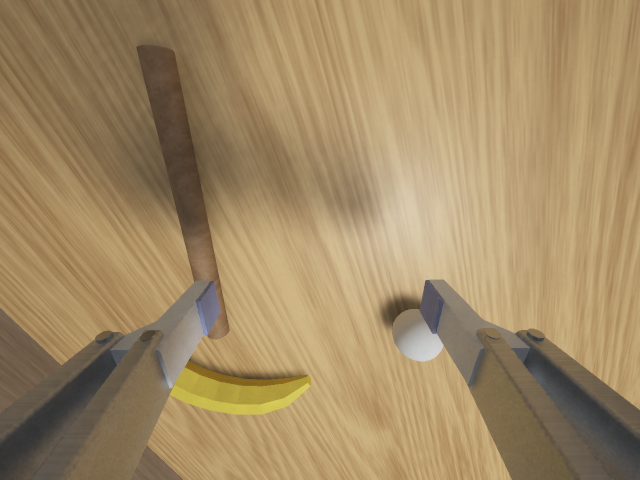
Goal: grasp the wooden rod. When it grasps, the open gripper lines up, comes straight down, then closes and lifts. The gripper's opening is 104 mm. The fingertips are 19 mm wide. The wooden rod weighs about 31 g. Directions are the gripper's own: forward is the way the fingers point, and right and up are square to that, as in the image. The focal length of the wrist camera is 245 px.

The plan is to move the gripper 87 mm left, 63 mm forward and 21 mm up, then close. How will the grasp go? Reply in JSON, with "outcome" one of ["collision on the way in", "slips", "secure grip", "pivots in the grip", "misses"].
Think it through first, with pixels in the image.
Open fingertips: (123, 218) and (270, 218)
Their height above the table: 9 mm
Way in: clear.
The fingers overlap it by 9 mm from their tips.
Width at the pads: 17 mm
Once gripped, the pads press on it about 5° from head-on.
Weight: about 31 g
Center of mass: (194, 223), 3 mm horizontally from the middle of where it's gripped
The pads can hold that.
Answer: {"outcome": "secure grip"}

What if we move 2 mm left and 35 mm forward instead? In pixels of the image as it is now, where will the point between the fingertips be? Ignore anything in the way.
(317, 263)

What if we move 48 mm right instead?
(413, 295)

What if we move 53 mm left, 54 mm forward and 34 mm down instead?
(250, 290)

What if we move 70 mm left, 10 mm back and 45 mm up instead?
(143, 218)

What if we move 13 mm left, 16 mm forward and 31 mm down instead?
(298, 323)

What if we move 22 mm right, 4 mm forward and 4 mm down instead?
(360, 298)

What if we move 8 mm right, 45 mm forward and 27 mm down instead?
(331, 288)
